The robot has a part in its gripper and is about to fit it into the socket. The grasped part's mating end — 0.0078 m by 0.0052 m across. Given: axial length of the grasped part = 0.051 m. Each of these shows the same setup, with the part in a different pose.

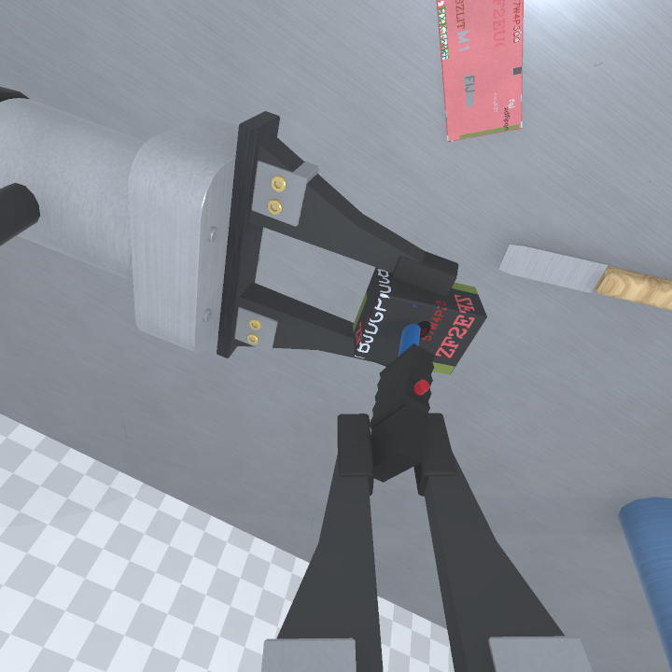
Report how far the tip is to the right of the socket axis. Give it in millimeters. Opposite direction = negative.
-3.4
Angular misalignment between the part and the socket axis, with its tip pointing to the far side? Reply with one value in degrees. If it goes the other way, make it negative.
-3
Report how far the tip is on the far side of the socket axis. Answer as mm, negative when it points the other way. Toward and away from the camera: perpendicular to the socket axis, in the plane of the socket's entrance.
-2.7
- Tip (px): (411, 330)
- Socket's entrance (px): (421, 330)

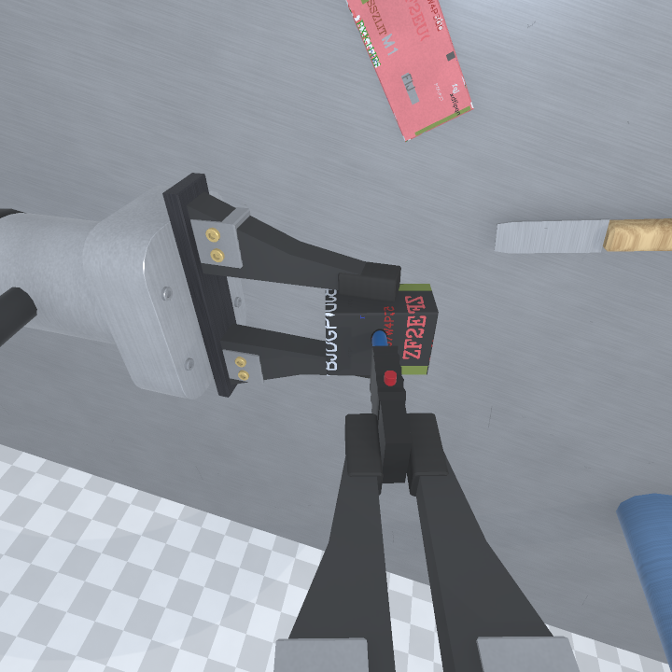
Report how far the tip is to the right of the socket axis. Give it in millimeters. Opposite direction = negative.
0.0
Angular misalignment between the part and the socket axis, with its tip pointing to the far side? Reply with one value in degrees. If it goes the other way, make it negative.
0
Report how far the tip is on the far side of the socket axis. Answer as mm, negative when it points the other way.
0.0
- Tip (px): (379, 338)
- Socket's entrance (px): (379, 338)

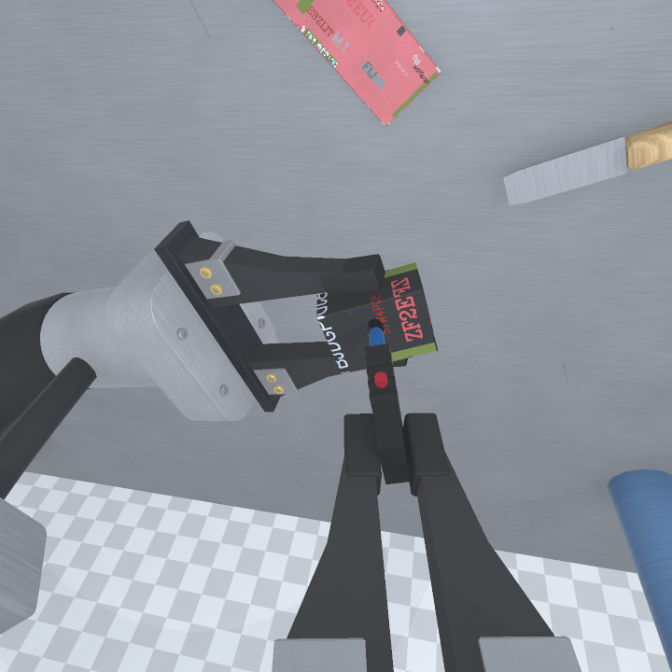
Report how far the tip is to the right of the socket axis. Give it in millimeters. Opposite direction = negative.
-0.1
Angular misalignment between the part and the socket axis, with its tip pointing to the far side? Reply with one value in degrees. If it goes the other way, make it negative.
-3
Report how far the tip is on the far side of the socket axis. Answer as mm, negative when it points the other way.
-1.5
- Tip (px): (376, 334)
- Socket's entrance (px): (375, 328)
